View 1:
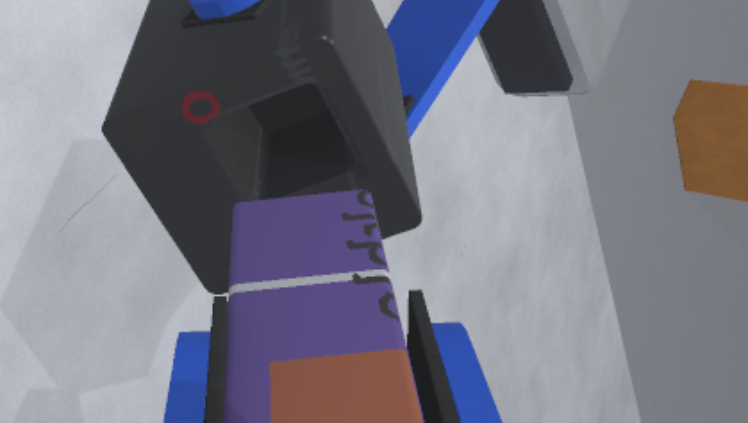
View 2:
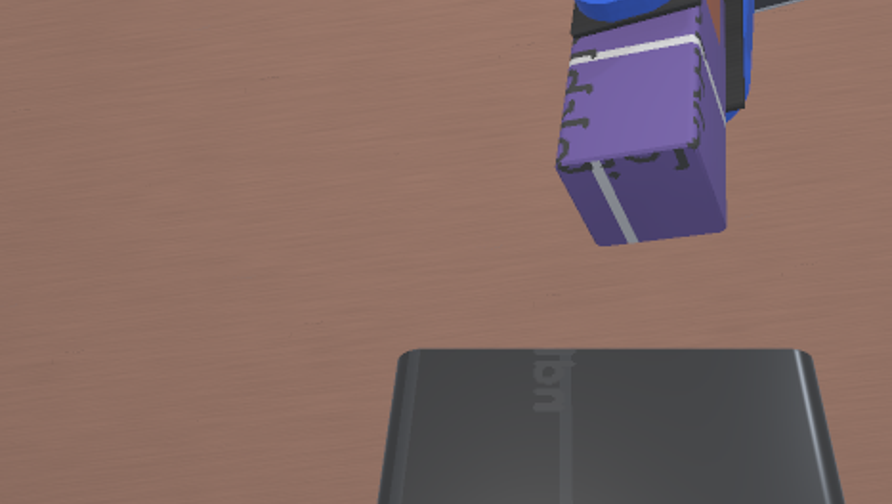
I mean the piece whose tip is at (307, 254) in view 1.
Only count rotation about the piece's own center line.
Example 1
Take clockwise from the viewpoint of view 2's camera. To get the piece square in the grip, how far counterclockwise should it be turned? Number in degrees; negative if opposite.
5
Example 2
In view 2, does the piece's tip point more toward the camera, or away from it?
Toward
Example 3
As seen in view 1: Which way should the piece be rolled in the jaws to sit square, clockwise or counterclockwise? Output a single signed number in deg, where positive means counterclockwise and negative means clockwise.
-5
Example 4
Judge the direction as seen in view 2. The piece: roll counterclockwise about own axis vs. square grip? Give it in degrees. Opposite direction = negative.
-5
